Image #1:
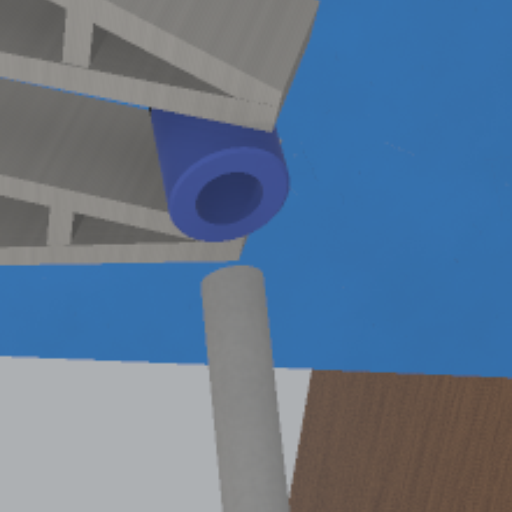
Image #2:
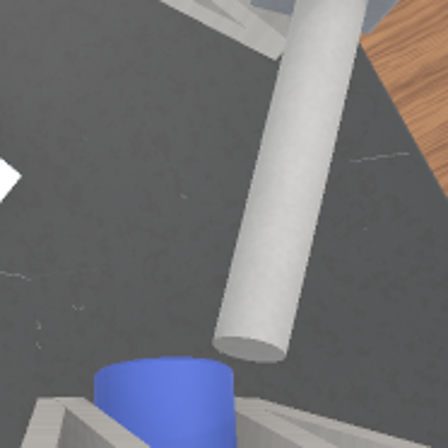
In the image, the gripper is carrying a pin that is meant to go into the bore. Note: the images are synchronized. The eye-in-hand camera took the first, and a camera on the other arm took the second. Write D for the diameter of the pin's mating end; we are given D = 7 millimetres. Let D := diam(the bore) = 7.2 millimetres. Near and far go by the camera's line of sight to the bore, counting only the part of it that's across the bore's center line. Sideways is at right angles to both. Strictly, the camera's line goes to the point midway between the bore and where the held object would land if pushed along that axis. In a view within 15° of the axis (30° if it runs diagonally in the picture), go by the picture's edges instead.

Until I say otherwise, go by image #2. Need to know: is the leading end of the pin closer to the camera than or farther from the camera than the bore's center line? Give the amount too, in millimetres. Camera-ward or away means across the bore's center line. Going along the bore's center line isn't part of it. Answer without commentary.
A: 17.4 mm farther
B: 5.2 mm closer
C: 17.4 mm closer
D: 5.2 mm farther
D
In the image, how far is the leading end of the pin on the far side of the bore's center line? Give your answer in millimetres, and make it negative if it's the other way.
5.2
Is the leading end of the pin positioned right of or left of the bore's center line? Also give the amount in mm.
Right, 8.2 mm
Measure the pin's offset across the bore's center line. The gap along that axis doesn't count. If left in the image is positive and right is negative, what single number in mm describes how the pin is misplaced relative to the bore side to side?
-8.2 mm
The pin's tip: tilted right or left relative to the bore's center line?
Left
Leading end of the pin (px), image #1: [231, 281]
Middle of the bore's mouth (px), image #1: [229, 199]
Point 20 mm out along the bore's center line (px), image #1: [260, 333]
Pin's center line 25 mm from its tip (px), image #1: [253, 484]
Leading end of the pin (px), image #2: [248, 349]
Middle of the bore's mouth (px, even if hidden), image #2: [161, 371]
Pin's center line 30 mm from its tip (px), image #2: [311, 85]
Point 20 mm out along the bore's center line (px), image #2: [153, 179]
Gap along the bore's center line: 2.9 mm
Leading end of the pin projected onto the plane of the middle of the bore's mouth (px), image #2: [250, 377]
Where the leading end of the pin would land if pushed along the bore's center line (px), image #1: [228, 263]
